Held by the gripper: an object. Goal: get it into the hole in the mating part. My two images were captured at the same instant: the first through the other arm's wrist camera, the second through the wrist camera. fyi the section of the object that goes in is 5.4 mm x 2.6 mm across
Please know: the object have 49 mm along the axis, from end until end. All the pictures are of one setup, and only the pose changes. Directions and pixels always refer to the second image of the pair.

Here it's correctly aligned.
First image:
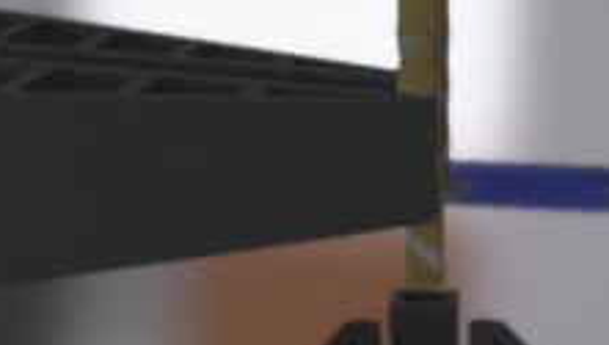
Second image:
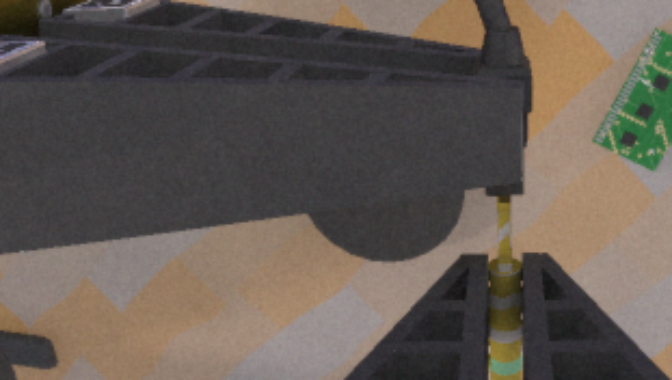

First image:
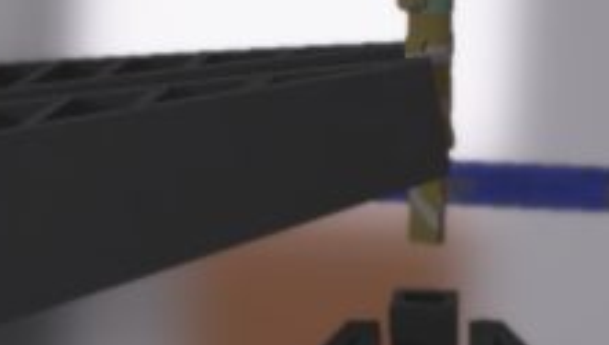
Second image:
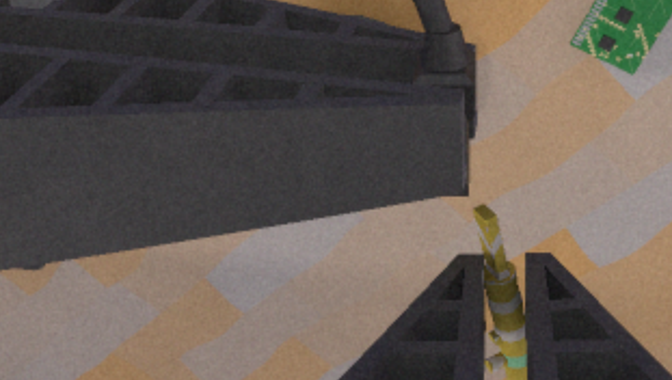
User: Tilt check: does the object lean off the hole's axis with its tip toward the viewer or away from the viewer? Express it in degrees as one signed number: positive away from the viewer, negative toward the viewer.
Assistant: 0
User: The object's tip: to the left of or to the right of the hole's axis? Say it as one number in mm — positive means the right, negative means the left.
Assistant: 6.1
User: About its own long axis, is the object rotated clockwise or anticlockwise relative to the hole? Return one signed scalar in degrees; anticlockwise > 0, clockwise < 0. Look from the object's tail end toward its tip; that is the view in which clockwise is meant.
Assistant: -29
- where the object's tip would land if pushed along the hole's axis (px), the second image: [483, 183]

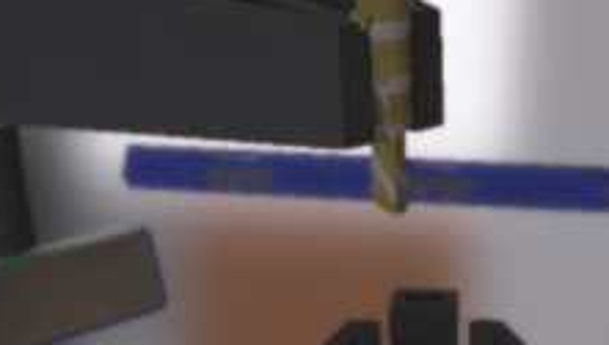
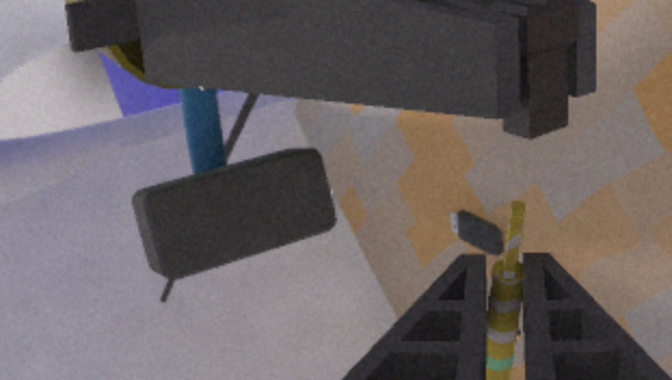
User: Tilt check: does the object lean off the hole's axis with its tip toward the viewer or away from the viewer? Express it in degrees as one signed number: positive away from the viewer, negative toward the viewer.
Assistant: -8
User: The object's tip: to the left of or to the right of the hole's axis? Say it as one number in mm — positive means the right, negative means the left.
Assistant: -3.6
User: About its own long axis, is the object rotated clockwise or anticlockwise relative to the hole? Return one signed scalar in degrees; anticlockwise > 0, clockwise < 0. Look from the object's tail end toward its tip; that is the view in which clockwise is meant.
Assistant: -43
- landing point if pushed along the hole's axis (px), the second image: [515, 136]

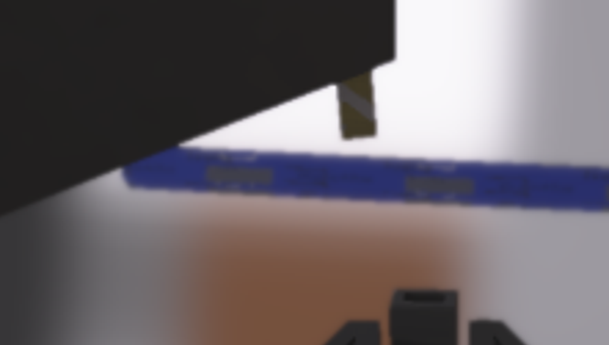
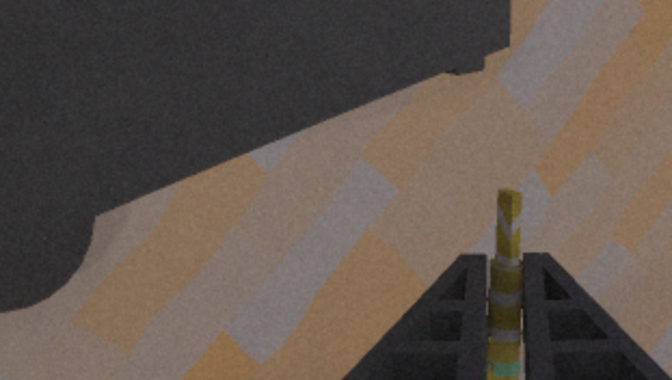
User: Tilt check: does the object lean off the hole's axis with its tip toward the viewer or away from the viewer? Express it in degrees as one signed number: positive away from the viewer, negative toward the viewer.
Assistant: 6
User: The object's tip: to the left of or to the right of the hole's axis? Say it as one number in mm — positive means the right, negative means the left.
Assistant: 10.5
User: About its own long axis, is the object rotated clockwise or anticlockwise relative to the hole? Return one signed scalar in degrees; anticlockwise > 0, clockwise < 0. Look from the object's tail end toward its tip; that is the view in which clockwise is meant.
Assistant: 12
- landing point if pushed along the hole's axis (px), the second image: [510, 73]

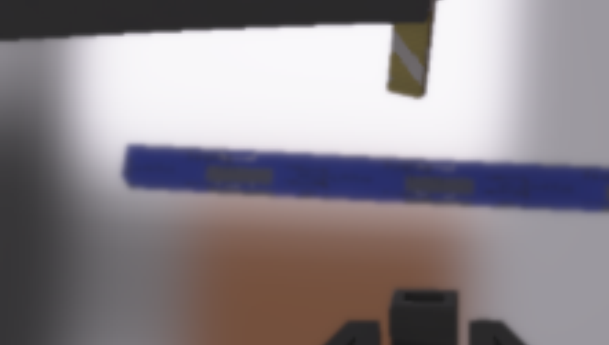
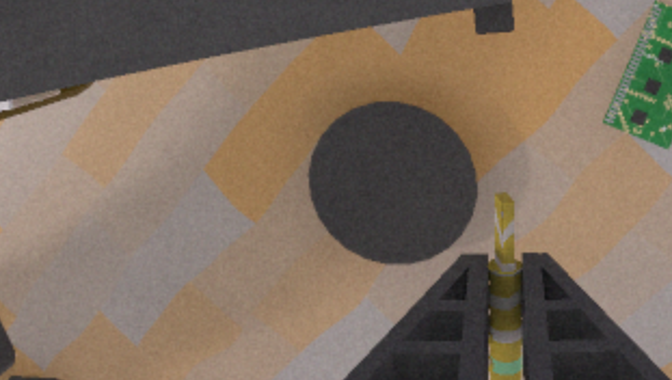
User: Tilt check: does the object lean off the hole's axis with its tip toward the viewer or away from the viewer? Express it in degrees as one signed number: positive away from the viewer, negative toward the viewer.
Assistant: -7
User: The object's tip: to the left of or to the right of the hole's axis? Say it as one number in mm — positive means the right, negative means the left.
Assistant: -1.2
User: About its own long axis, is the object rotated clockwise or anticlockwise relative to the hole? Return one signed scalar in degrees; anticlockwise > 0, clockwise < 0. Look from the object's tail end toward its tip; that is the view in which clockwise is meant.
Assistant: -17
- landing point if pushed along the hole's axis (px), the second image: [489, 32]

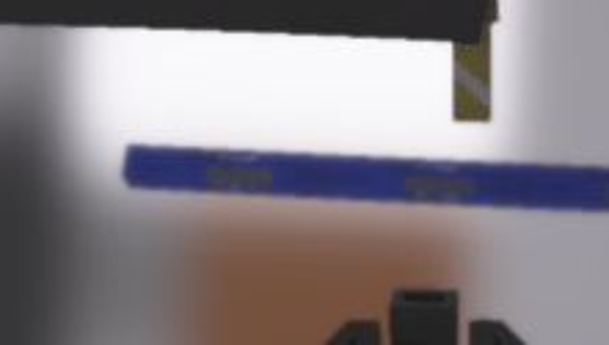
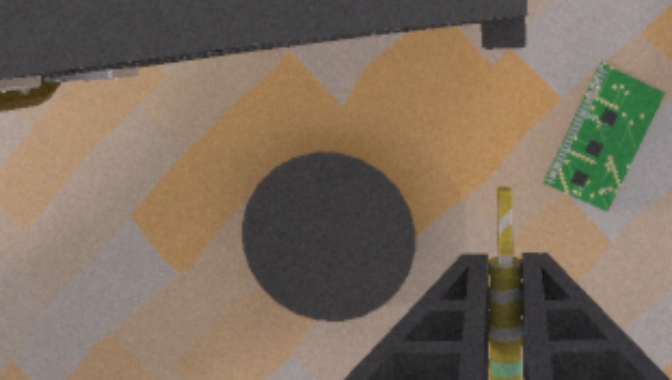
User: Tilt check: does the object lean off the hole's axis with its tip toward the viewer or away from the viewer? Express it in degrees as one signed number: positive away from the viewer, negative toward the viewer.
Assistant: 0
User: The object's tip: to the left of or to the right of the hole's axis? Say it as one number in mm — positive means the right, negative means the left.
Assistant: -0.7
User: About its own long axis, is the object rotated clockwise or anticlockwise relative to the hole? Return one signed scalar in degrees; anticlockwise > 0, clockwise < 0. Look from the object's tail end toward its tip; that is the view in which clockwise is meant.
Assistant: 2
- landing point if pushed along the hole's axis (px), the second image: [499, 48]
